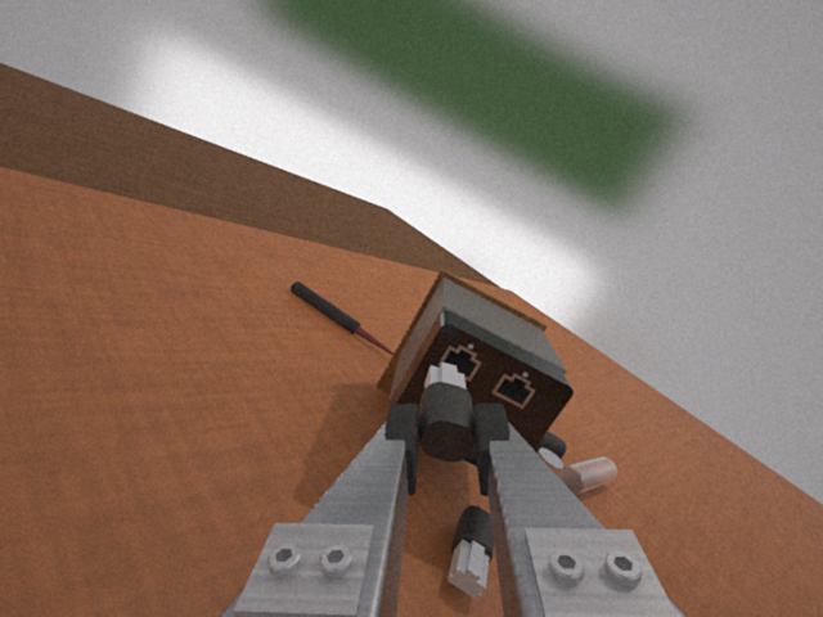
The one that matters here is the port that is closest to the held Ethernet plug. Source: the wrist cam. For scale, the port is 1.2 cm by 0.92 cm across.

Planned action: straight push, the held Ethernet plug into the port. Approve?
No. Swing the held Ethernet plug's rear end 3 degrees closer to the camera, pivoting on its tip. Turn it 12 degrees clockwise, as seen from its rear end. Shift the held Ethernet plug 6 mm right and 6 mm farther from the camera. Then guide it straight in.
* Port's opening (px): (459, 363)
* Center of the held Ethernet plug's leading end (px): (444, 378)
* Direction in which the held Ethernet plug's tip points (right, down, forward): [0.05, -0.34, 0.94]
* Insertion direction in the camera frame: [0.07, -0.29, 0.95]
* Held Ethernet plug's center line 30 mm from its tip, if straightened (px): (444, 427)
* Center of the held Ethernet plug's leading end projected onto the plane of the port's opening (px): (444, 349)
